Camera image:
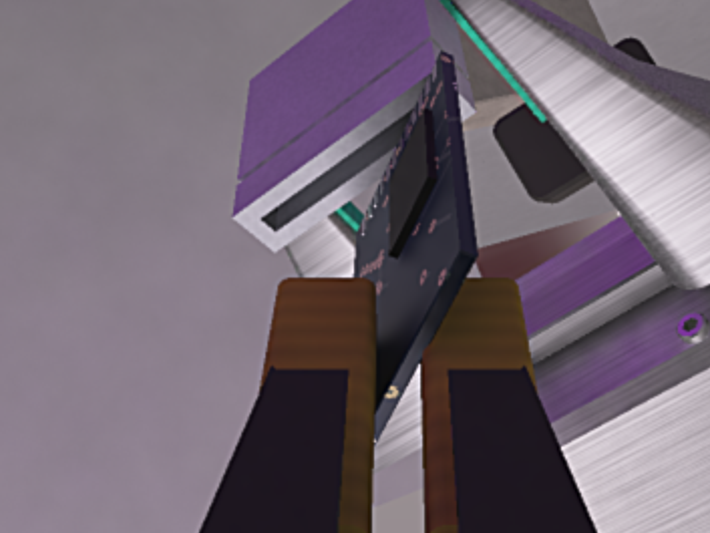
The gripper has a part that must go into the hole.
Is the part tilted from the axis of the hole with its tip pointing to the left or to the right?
right

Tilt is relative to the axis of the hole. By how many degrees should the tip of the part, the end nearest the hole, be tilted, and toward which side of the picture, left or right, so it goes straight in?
3° to the left

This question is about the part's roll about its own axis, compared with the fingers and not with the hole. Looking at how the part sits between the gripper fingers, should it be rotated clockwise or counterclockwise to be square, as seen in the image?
Counterclockwise

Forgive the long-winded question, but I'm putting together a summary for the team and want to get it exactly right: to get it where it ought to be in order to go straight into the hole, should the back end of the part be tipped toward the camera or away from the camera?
Away

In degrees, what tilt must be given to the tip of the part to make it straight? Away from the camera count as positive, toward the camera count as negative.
-7°

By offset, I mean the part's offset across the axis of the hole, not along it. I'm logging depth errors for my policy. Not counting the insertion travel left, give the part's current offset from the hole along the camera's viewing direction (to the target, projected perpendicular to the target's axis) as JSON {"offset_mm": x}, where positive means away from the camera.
{"offset_mm": -3}

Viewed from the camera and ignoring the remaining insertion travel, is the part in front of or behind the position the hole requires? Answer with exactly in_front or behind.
in_front

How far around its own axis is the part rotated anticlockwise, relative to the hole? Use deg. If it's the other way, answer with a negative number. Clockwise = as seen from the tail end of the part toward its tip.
28
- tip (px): (402, 148)
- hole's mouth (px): (350, 166)
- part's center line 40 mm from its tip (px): (404, 365)
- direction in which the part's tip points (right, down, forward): [0.00, -0.51, 0.86]
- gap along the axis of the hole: 1 mm
